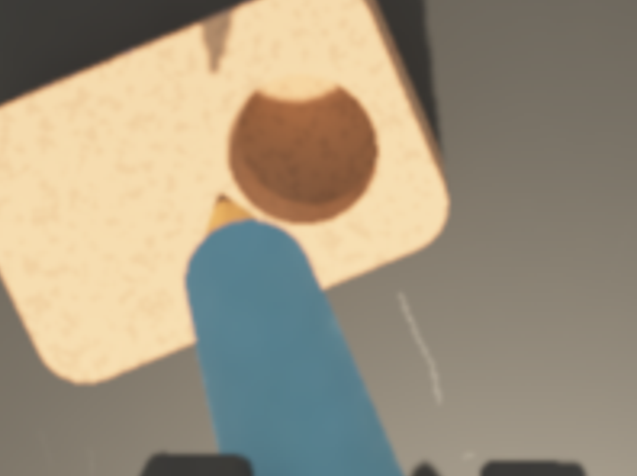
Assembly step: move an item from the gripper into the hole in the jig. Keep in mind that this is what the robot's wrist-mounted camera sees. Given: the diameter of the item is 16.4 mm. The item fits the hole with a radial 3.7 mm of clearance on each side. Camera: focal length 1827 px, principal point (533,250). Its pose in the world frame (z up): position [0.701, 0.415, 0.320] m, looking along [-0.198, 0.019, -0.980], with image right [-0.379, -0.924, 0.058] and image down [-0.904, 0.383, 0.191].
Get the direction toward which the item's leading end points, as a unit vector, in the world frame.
[0.18, 0.13, -0.97]

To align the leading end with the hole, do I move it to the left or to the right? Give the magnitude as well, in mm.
Right, 10.6 mm

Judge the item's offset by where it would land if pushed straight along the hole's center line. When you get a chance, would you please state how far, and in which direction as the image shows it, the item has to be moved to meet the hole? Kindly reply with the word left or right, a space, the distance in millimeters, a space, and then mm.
right 10.6 mm

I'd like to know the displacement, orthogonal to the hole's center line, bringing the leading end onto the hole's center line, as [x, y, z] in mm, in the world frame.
[0.0, -11.5, 0.0]

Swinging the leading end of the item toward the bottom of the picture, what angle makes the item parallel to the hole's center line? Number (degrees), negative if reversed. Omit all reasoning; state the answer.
7

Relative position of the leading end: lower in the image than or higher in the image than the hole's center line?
Lower

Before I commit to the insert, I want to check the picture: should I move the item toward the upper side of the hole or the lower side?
Move it toward the upper side in the picture.

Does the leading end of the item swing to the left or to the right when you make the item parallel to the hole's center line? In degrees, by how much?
Right, 11°

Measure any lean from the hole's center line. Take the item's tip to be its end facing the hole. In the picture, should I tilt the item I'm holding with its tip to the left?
No
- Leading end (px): (222,198)
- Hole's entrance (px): (302,150)
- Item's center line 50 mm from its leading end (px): (258,311)
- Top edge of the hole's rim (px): (300,74)
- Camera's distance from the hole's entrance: 28.9 cm
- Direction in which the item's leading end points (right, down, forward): [-0.25, -0.30, 0.92]

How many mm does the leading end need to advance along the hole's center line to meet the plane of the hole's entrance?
Hard to tell from nearly end-on: probably 15 to 45 mm. A side view would settle it.
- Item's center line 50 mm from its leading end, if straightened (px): (176,266)
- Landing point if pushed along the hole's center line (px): (235,178)
